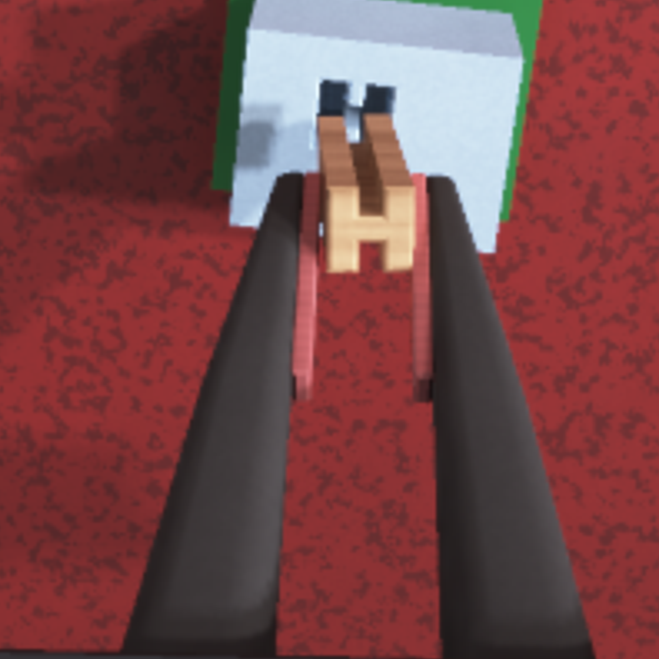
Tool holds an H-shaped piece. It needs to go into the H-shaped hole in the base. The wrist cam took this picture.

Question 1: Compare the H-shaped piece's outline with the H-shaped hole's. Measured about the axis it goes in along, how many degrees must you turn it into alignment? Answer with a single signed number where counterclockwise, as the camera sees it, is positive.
-6 degrees

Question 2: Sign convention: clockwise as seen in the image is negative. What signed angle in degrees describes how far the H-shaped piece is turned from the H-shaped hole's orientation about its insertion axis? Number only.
6

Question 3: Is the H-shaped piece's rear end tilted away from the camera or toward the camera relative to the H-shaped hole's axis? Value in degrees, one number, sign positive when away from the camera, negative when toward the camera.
-10

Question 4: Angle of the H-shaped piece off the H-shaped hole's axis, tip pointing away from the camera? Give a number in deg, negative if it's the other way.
10

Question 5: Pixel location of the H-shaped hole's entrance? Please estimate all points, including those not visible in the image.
(353, 118)

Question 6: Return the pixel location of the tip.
(353, 150)

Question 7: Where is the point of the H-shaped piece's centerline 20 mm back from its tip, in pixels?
(366, 212)

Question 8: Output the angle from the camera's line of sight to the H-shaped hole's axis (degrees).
26°

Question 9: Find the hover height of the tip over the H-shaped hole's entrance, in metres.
0.0080 m

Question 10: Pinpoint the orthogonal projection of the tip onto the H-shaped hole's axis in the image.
(351, 150)

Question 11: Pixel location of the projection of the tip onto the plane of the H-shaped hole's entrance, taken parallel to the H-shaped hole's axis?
(354, 118)

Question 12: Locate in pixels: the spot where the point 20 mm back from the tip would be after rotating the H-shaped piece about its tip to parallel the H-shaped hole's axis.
(349, 246)
